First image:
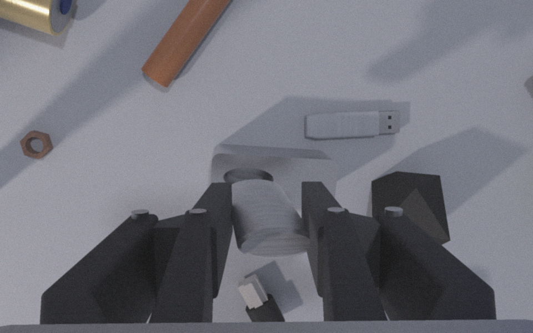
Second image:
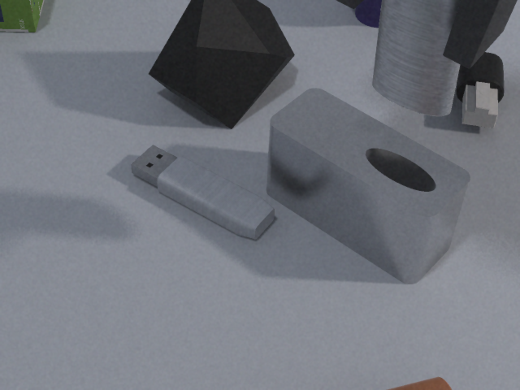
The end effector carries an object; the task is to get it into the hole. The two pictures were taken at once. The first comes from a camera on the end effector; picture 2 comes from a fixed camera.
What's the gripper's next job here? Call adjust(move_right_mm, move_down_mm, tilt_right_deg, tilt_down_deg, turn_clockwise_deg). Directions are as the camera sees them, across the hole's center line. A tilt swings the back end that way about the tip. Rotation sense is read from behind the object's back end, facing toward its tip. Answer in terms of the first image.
adjust(-1.0, 0.8, -3, -2, 4)
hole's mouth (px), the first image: [248, 178]
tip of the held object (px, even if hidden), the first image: [253, 190]
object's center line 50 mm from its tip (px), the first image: [270, 229]
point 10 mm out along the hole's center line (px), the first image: [249, 183]
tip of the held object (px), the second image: [410, 100]
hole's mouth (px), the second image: [400, 169]
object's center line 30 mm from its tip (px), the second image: [424, 6]
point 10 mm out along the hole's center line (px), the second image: [405, 145]
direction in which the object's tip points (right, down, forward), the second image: [-0.01, 0.72, 0.69]
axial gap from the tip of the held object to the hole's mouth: 27.3 mm
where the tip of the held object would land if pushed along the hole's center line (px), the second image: [395, 169]
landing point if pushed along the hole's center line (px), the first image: [250, 176]
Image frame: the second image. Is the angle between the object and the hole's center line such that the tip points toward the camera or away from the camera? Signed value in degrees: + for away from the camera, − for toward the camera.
-3
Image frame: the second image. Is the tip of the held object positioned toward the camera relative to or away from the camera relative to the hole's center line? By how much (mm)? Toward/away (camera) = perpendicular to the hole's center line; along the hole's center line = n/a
toward, 0.4 mm
